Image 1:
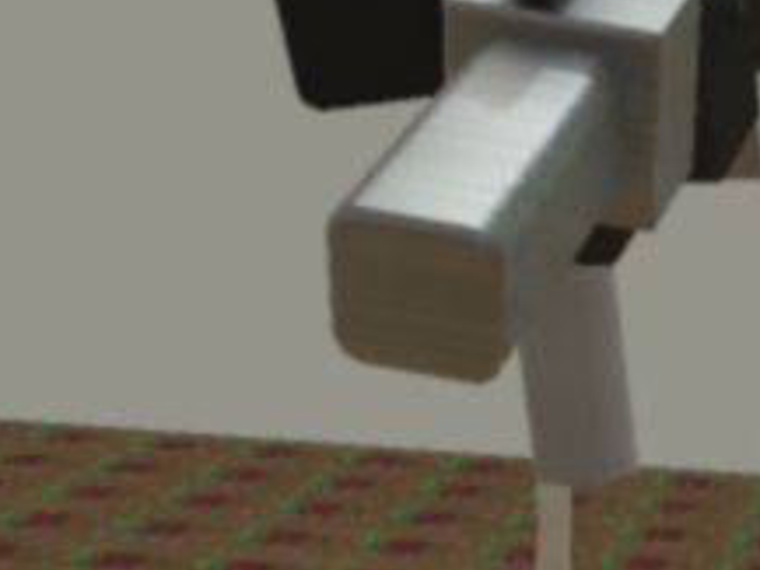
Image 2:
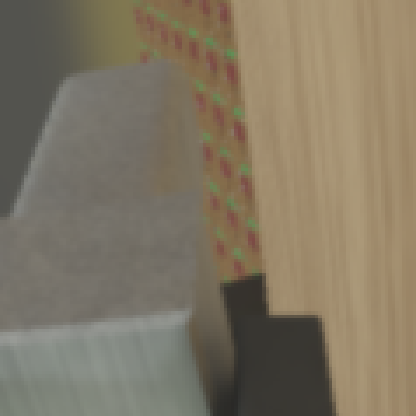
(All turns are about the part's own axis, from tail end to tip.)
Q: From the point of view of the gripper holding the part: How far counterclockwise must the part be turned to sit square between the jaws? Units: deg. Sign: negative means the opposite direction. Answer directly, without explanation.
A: -11
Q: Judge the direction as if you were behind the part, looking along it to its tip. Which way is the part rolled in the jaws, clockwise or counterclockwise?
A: counterclockwise
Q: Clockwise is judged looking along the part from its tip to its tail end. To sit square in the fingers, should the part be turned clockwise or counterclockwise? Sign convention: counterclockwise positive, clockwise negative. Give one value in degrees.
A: 11
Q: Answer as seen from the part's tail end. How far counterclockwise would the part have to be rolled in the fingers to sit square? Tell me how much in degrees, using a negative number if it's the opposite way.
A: -11
